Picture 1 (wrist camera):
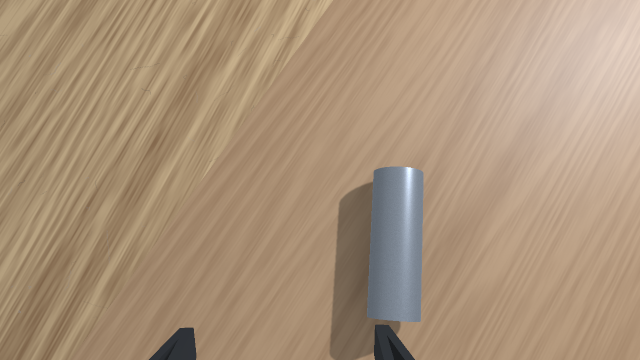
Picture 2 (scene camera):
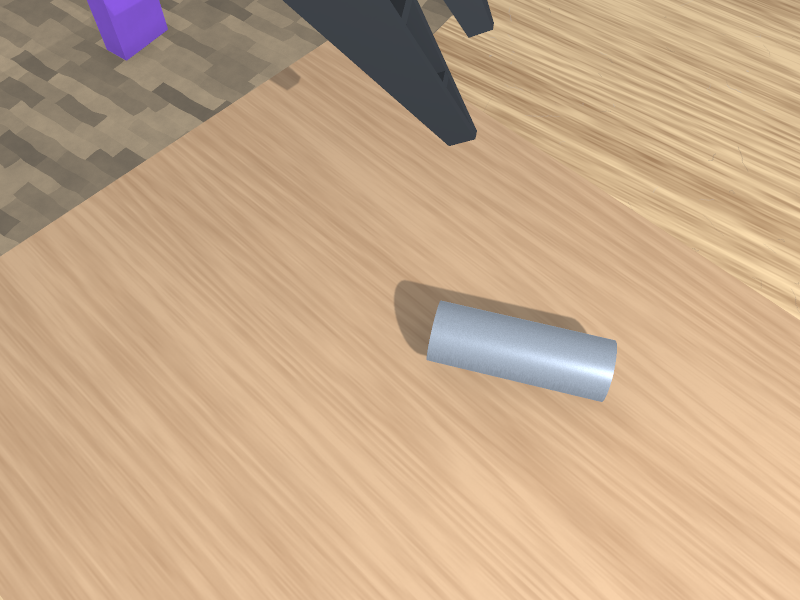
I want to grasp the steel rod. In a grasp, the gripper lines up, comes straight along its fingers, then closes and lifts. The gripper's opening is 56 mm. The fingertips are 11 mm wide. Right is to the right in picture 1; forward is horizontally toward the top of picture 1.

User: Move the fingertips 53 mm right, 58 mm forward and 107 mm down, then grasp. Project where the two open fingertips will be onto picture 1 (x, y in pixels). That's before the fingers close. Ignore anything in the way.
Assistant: (343, 211) and (440, 210)

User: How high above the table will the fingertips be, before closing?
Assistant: 13 mm

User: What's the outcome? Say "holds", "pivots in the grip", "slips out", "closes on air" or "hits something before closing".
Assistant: holds
